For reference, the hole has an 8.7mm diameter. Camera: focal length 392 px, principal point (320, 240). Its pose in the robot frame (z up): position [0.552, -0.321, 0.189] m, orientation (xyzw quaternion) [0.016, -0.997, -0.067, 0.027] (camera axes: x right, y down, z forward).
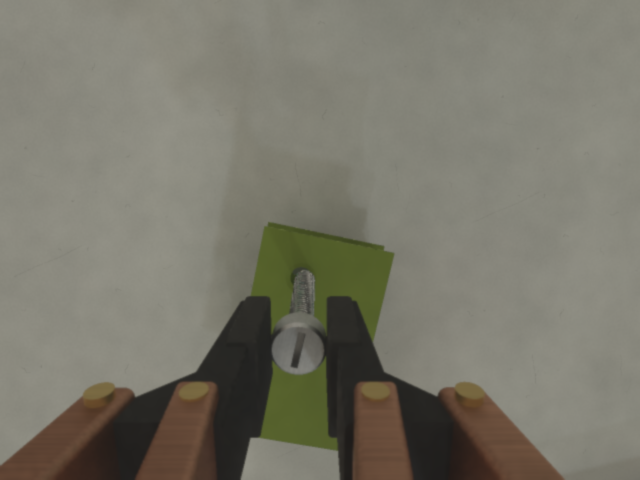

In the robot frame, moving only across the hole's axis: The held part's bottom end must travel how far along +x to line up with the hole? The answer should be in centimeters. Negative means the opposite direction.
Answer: 0.15
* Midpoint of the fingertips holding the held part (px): (299, 336)
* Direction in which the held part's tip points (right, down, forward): [0.00, -0.24, 0.97]
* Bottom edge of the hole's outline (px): (301, 288)
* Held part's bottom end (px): (304, 279)

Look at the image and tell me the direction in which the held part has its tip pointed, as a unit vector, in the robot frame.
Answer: [-0.04, -0.11, -0.99]
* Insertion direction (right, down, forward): [-0.05, -0.13, 0.99]

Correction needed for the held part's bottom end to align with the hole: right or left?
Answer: Left

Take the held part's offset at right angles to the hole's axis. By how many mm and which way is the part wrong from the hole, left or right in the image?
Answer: 1.5 mm right

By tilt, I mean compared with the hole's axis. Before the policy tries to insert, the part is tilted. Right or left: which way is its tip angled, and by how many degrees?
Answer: Right, 3 degrees

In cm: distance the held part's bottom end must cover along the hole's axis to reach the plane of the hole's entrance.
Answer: Unclear when looking along the axis: roughly 0.00 to 1.50 cm. A look from the side would help.
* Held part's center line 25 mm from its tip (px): (302, 303)

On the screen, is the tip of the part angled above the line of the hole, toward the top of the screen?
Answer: Yes

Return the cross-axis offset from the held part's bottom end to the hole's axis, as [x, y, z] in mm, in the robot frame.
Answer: [1.5, -0.1, 0.0]
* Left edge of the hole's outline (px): (290, 278)
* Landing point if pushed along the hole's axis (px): (304, 278)
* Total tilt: 7°
